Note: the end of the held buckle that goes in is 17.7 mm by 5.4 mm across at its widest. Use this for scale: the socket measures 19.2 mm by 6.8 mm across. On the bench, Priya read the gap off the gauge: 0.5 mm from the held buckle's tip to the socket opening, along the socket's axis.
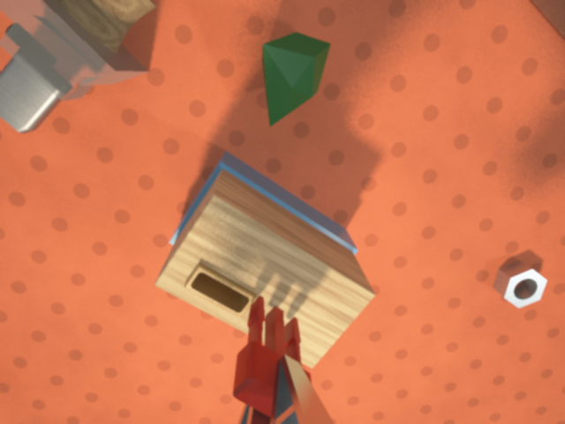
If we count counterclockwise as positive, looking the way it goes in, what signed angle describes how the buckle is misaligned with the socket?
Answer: -4°
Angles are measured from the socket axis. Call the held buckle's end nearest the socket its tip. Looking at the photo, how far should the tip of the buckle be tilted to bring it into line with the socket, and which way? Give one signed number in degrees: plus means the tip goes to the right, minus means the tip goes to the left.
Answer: -2°
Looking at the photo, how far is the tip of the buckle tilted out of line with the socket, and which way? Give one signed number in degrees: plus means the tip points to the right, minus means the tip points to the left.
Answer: 2°
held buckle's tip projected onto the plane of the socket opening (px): (274, 311)
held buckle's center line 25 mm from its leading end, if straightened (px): (278, 366)
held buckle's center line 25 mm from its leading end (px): (274, 372)
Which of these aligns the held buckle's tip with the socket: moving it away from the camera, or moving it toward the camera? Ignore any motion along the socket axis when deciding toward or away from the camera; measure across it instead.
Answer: toward
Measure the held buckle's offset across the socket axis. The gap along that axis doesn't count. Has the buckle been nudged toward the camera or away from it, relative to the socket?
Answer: Away from it
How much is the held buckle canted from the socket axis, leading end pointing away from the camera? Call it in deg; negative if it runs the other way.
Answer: -5
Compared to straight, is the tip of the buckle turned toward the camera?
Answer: Yes
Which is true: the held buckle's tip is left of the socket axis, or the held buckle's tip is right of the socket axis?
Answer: right
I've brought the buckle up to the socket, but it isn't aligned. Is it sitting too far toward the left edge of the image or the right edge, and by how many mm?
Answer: The right edge, 17.8 mm
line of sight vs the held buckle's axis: 39°
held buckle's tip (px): (274, 312)
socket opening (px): (220, 293)
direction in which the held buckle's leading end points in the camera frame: [-0.02, -0.42, 0.91]
